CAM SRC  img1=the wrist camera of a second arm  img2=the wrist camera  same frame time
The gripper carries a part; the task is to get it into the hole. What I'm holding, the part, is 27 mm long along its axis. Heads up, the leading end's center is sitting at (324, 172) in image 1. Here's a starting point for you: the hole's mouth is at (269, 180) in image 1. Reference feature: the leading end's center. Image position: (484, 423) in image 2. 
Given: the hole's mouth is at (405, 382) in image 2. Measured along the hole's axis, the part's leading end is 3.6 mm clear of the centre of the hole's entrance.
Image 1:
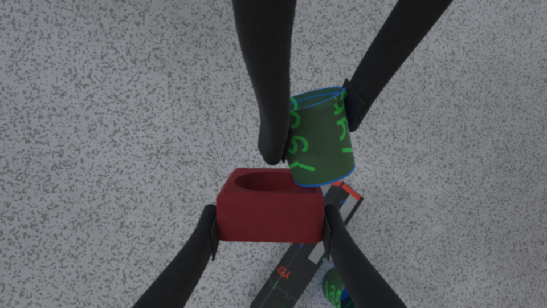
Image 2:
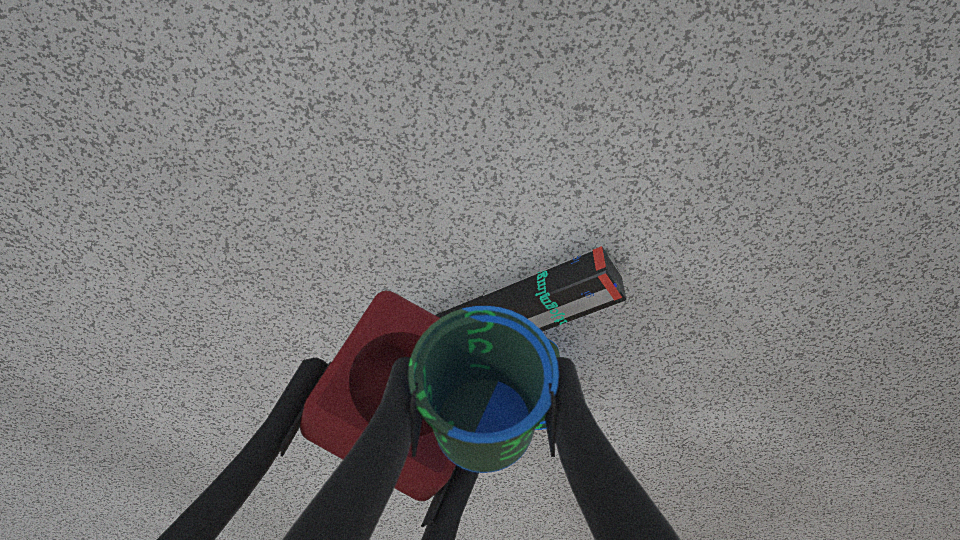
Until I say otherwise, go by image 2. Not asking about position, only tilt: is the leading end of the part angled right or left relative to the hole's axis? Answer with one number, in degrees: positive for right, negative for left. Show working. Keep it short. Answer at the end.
Leading end at (484, 423)
20 mm back along its center line: (483, 385)
If it were straight, that would be at (514, 390)
The difference has a component of 29.6 px left
At about 4.84 px/mm, that's 29.6 / 4.84 = 6.1 mm
Its back end leans asin(6.1 / 20) = 18° that way, so its leading end points right
Answer: +18
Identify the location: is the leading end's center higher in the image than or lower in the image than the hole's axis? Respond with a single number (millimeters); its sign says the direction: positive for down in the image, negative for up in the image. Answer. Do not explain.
+8.8
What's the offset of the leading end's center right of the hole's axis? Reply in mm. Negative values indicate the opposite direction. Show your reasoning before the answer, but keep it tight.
Leading end at (484, 423), hole at (405, 382)
Gap along the axis ≈ 3.6 mm
Pushed straight in, it lands at (479, 428)
Its miss has a component of 75.7 px right
Scale that way ≈ 4.3 px/mm
Offset = 75.7 / 4.3 = 17.6 mm
Answer: +17.6
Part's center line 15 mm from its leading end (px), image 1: (313, 133)
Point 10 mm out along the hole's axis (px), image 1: (269, 153)
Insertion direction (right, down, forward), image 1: [0.00, 0.98, 0.21]
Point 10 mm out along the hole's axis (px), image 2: (414, 365)
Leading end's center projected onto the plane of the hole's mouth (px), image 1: (324, 182)
